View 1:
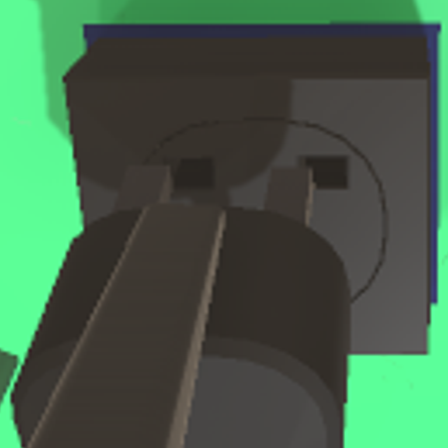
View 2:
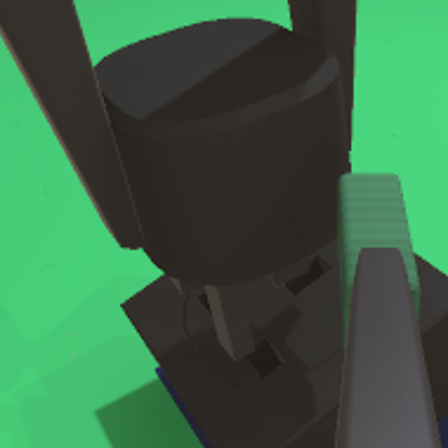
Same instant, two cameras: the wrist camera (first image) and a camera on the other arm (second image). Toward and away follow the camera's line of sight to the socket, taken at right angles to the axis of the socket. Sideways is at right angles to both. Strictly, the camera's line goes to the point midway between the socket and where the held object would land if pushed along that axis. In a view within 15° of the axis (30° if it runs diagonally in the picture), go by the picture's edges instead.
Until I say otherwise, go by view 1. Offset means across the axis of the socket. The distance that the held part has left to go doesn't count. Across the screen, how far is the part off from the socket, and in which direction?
5.0 mm to the left

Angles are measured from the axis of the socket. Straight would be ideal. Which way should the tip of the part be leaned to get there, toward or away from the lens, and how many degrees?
Away from the lens, 13°

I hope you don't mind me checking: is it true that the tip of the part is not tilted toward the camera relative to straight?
No

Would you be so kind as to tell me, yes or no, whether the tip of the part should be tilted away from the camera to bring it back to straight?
Yes

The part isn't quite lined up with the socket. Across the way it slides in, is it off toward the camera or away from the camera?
toward

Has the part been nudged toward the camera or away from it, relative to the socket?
Toward it
